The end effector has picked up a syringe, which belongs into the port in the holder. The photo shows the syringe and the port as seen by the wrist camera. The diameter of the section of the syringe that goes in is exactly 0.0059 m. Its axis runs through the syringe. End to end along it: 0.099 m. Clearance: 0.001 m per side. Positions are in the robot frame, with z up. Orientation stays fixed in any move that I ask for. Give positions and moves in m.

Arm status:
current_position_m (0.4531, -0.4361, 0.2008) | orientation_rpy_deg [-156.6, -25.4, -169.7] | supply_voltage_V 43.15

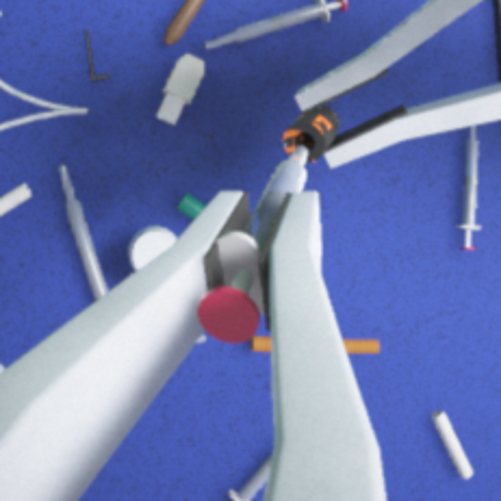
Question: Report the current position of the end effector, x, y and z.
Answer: (0.4531, -0.4361, 0.2008)
